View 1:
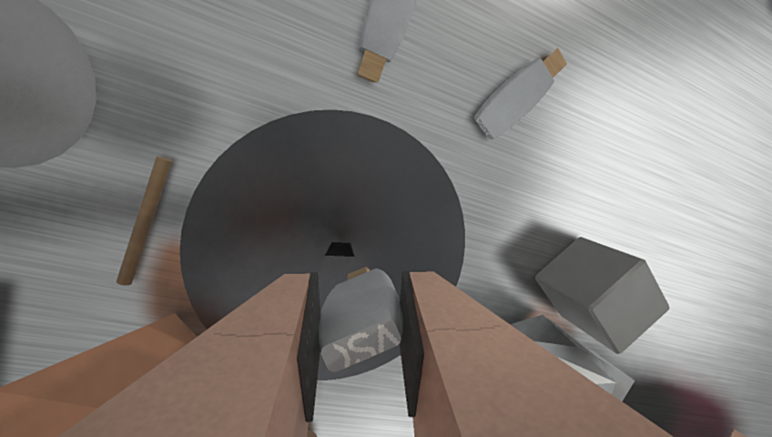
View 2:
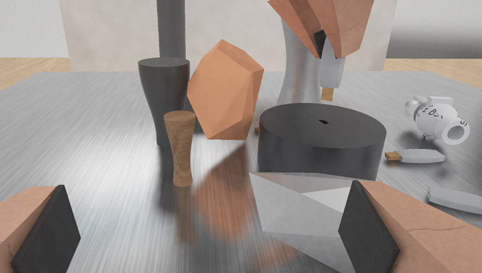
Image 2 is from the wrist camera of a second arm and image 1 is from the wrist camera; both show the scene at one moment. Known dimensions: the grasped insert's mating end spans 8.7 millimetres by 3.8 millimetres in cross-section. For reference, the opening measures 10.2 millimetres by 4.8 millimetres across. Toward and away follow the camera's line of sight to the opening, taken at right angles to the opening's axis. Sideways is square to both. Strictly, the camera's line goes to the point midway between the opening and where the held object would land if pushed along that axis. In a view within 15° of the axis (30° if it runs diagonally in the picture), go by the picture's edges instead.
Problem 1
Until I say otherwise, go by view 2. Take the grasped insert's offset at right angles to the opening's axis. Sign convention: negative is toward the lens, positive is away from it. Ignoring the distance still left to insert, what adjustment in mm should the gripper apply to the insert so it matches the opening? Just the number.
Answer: 3.9

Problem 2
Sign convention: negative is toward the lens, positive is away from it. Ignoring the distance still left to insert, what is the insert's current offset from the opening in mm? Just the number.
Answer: -3.9

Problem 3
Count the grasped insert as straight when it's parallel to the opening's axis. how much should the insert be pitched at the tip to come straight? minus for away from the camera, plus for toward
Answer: -13°

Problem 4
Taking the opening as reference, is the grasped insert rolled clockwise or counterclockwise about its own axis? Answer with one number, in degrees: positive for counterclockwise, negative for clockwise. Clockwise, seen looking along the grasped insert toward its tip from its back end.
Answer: 28
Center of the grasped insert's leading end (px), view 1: (359, 276)
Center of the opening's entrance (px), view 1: (340, 249)
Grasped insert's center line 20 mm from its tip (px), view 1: (360, 296)
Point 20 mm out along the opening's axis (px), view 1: (350, 271)
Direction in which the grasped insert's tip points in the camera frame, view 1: [-0.08, -0.09, 0.99]
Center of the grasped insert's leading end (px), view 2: (327, 100)
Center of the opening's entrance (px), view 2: (324, 121)
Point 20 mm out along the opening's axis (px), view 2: (327, 96)
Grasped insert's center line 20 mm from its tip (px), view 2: (331, 72)
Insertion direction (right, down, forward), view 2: [-0.02, 0.92, 0.40]
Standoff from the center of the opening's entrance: 18.1 mm
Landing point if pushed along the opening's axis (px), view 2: (324, 123)
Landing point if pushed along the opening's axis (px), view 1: (349, 255)

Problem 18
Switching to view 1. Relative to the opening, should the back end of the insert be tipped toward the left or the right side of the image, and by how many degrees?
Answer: Toward the right side, 6 degrees
